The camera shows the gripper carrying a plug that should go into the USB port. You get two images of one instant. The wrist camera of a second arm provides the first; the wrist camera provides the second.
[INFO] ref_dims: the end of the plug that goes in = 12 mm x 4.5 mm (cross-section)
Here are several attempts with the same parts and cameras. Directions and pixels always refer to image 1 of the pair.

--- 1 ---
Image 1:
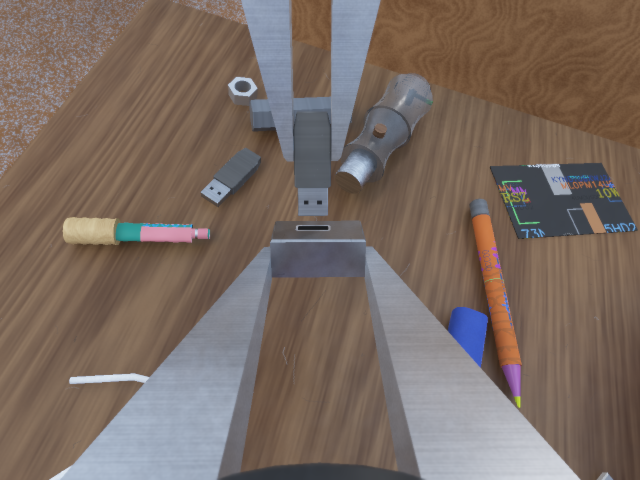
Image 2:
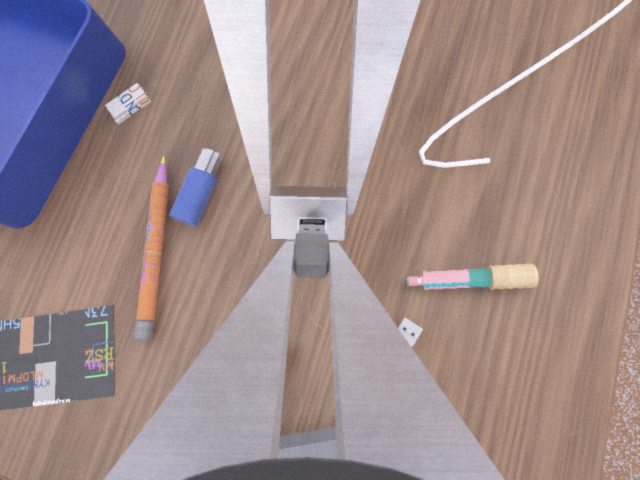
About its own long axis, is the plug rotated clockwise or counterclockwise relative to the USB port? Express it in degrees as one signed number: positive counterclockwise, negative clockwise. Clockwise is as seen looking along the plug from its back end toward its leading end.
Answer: 0.0
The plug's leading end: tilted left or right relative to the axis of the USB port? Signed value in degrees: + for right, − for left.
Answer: 0.0
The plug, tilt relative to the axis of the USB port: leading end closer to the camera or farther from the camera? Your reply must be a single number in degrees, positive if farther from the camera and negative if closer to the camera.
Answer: 0.0
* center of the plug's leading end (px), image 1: (313, 214)

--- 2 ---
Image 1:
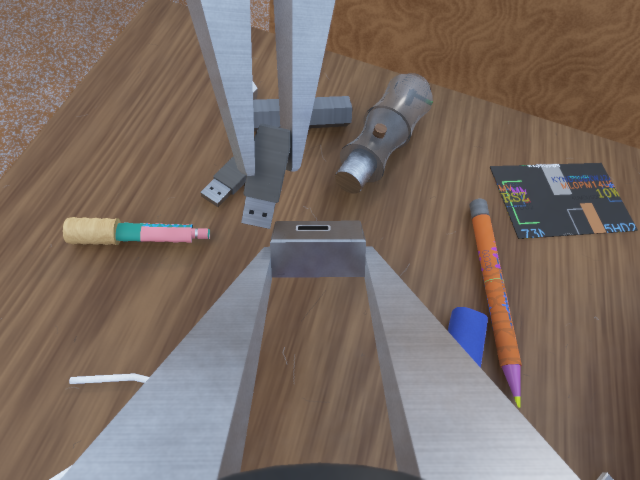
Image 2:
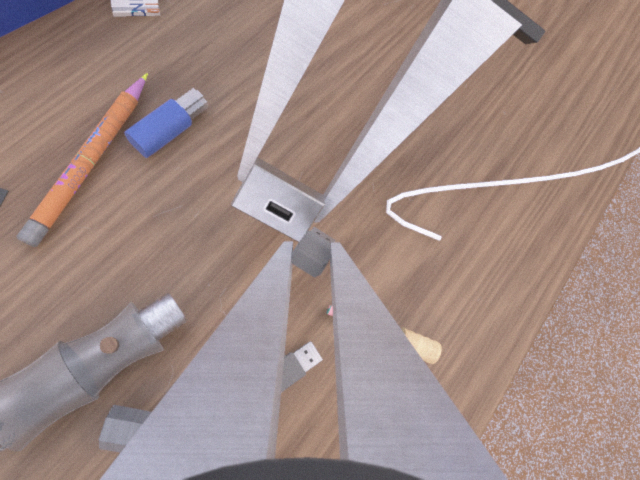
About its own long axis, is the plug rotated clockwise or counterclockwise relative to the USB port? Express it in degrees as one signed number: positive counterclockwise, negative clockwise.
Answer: 1.3
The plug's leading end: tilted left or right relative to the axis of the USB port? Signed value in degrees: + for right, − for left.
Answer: -13.6
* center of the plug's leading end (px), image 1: (256, 224)

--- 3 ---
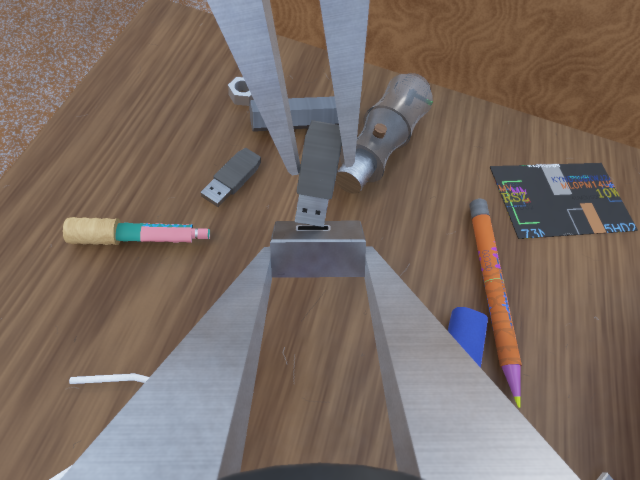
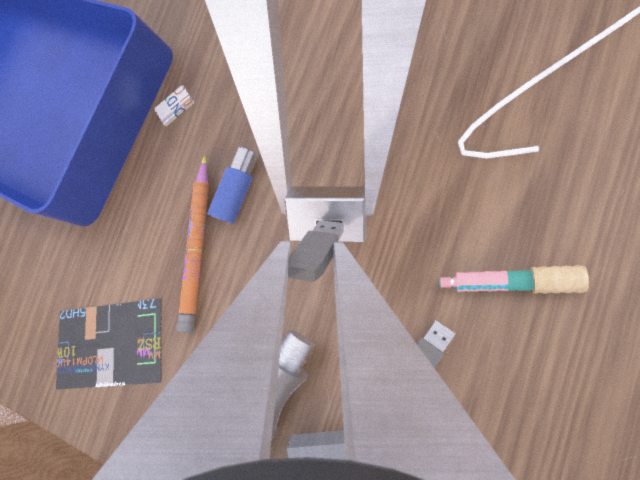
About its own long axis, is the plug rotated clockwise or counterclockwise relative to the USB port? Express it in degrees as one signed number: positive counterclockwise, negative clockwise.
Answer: -1.7
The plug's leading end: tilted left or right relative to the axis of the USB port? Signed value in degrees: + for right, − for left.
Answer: -10.0
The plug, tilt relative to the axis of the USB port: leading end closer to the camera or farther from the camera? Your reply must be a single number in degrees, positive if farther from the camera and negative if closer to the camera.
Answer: -2.2
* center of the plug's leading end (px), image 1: (309, 223)

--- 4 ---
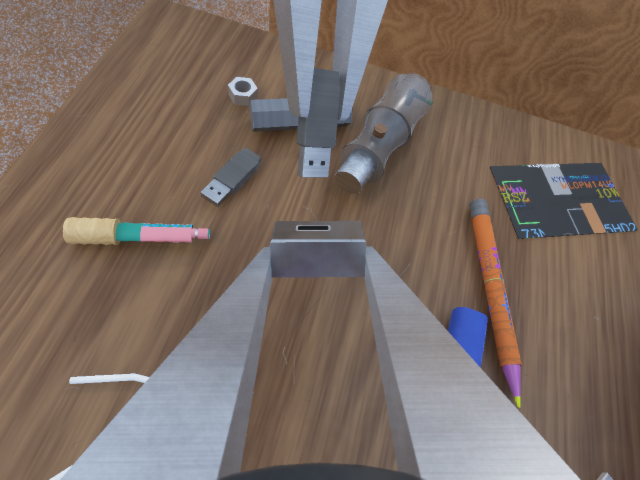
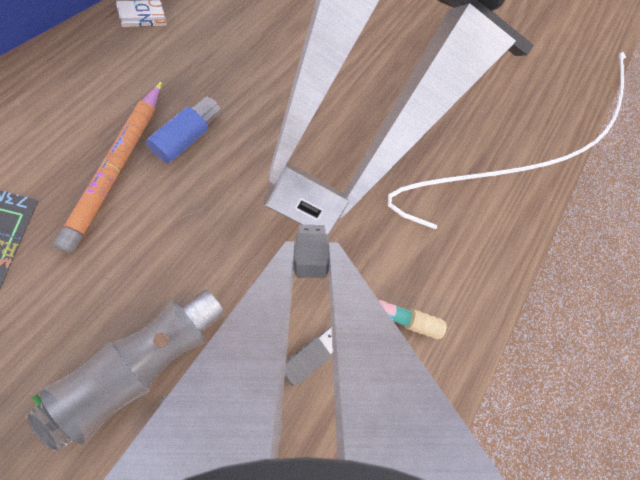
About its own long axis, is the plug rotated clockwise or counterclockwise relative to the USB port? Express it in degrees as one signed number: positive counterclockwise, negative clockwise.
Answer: 29.7
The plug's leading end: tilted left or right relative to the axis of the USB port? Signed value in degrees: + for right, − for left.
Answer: -5.8
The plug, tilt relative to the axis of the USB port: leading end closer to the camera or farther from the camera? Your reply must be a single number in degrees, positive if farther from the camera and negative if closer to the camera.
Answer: -6.1
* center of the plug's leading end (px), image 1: (312, 176)

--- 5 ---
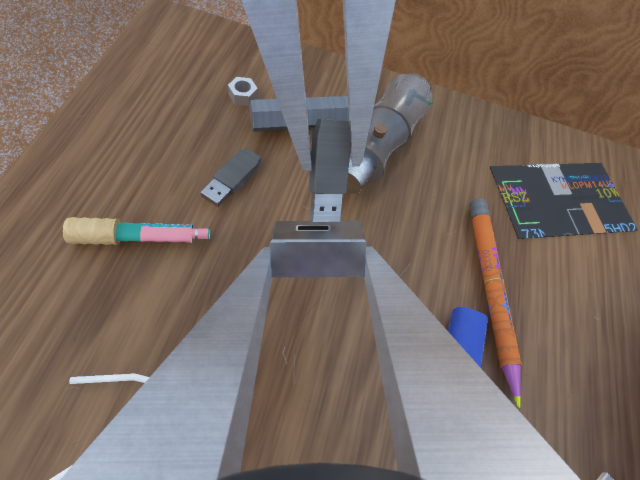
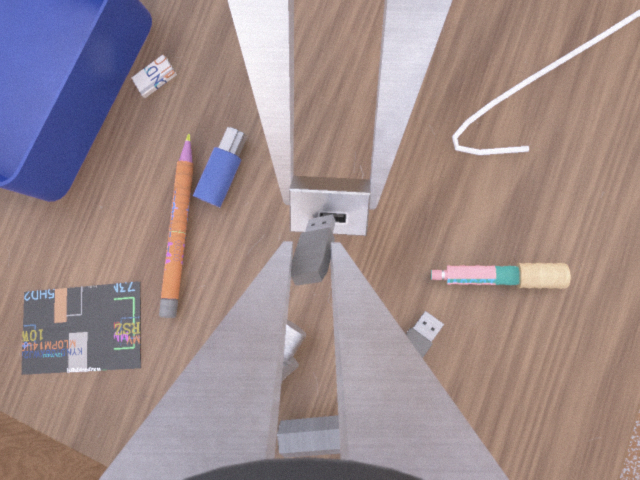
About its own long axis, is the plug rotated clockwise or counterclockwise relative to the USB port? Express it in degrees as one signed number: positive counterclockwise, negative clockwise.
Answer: 19.8
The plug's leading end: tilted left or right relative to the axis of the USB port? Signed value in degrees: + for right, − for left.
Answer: -4.6
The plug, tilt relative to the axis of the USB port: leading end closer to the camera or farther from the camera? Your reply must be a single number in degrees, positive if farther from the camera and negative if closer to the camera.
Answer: -5.9
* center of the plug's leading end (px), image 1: (324, 220)
